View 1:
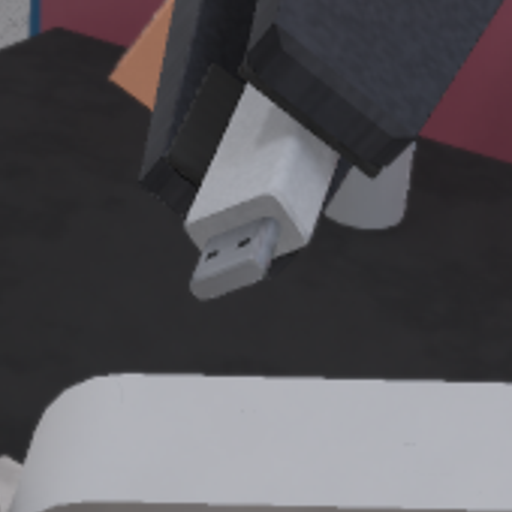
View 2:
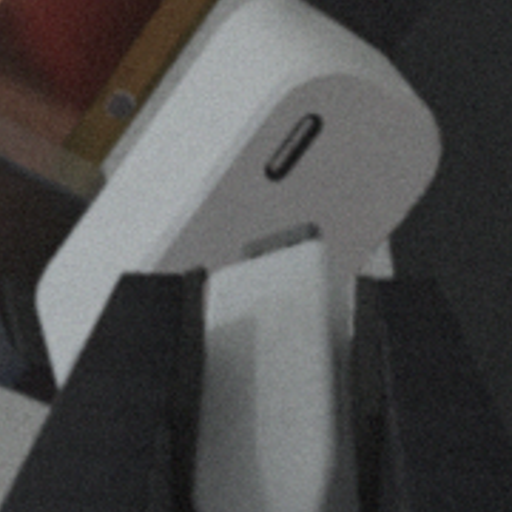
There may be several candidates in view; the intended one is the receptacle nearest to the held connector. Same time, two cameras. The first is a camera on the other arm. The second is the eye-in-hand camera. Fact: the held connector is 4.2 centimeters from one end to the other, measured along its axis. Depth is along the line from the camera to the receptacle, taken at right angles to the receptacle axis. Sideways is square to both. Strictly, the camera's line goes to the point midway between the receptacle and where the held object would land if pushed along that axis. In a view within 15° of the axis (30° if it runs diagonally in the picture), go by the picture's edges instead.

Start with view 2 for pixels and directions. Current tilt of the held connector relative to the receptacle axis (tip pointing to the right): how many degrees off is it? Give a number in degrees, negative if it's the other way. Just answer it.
15
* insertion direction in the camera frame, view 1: [0.00, 0.59, -0.81]
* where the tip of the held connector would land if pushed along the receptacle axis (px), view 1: (210, 376)
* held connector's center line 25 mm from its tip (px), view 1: (288, 129)
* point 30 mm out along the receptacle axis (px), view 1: (197, 271)
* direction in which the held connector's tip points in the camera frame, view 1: [-0.19, 0.74, -0.65]
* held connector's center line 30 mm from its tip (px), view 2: (276, 452)
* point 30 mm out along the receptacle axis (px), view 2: (391, 303)
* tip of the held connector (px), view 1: (226, 281)
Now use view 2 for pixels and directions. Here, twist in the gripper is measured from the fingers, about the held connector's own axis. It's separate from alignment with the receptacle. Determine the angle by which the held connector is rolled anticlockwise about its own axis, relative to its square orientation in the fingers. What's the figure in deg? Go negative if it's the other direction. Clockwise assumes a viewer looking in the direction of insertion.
22
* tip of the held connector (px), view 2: (280, 241)
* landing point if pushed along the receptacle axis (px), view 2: (233, 155)
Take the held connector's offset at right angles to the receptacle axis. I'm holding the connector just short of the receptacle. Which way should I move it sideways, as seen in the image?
Right.
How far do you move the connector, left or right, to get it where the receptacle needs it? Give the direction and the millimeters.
5.8 mm right
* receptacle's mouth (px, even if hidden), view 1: (165, 428)
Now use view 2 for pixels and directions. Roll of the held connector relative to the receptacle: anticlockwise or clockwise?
clockwise
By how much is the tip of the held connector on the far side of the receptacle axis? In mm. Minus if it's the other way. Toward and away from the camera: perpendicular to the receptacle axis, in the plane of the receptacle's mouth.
-2.9
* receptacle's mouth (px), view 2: (293, 147)
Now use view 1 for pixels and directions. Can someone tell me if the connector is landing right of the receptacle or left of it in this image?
It's landing right of it.
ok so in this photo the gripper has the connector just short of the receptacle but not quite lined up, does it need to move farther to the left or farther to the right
farther to the left
